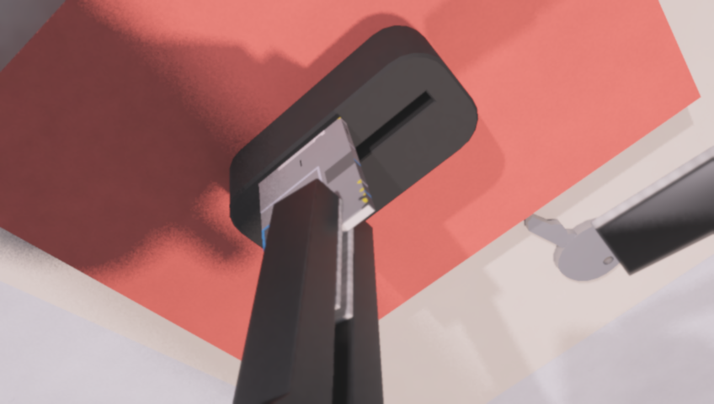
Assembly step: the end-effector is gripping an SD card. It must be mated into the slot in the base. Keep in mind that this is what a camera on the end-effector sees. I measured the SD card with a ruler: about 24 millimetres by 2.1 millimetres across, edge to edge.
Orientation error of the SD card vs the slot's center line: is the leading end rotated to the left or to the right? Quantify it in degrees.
0°
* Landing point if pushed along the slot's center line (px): (301, 151)
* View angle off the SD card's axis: 31°
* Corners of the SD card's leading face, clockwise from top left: (258, 183), (340, 116), (346, 123), (265, 188)
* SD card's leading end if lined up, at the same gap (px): (386, 135)
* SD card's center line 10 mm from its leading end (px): (306, 178)
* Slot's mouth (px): (385, 132)
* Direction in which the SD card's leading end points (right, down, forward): [-0.17, -0.58, 0.80]
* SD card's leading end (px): (301, 153)
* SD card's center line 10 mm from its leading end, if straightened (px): (306, 178)
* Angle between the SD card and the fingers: 13°
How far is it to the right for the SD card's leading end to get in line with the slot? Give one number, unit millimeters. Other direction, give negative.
19
